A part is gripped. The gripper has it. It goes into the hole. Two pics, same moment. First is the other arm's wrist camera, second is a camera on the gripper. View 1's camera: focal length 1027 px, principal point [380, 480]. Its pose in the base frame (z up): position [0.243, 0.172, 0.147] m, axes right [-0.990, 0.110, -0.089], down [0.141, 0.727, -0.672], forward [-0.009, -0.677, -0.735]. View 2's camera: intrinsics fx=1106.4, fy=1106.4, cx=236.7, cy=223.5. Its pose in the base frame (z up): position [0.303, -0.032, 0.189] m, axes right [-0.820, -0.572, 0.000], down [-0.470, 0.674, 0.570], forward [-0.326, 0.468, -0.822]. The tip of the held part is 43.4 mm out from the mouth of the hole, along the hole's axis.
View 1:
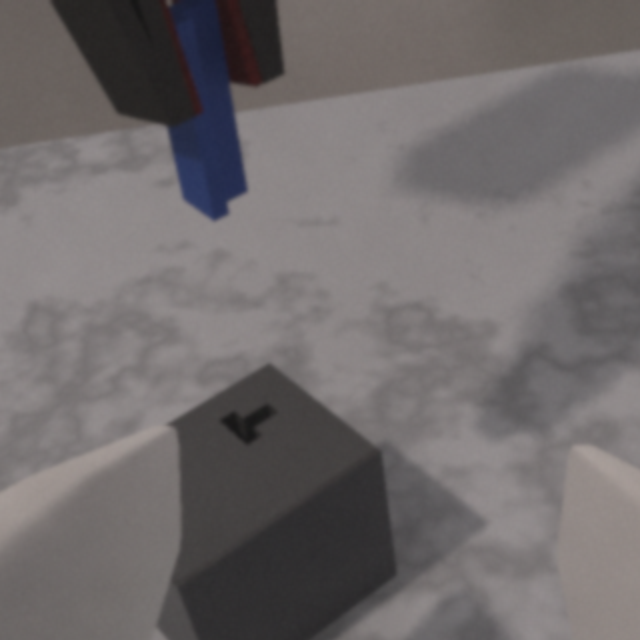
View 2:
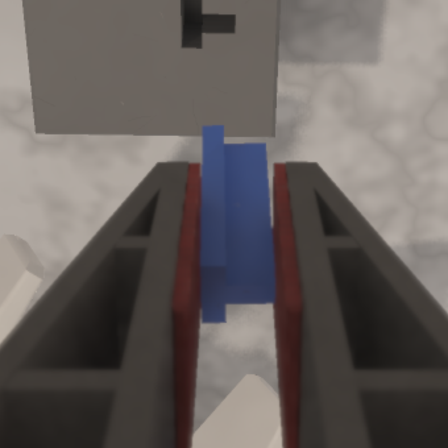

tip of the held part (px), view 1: [221, 199]
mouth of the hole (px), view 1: [253, 420]
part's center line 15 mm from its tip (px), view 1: [203, 108]
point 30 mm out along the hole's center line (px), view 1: [219, 286]
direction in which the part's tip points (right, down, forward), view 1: [0.05, 0.66, 0.75]
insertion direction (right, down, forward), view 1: [0.09, 0.67, 0.74]
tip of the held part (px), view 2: [234, 152]
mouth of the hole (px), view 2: [208, 23]
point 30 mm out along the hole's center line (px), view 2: [203, 111]
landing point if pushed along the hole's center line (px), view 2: [235, 17]
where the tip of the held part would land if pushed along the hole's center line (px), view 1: [268, 404]

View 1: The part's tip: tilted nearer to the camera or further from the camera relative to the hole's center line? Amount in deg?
1 degree further

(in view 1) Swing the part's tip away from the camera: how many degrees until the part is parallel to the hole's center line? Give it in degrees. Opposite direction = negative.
-1

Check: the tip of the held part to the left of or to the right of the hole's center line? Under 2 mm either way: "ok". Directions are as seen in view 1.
right

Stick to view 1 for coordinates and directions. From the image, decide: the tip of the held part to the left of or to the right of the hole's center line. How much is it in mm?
3.4 mm right

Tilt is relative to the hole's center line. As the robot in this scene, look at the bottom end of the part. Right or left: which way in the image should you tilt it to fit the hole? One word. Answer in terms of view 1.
right

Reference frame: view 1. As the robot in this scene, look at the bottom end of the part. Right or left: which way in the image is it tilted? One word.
left

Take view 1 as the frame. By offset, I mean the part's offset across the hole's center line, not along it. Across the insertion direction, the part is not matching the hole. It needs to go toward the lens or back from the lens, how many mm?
Toward the lens, 3.1 mm.

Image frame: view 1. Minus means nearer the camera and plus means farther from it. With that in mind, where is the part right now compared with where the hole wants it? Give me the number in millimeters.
+3.1 mm

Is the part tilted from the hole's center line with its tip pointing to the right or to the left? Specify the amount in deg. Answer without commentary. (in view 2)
1 degree left

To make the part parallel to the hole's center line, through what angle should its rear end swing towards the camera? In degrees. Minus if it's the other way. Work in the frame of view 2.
2

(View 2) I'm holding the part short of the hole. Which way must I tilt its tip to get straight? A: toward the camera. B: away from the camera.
B
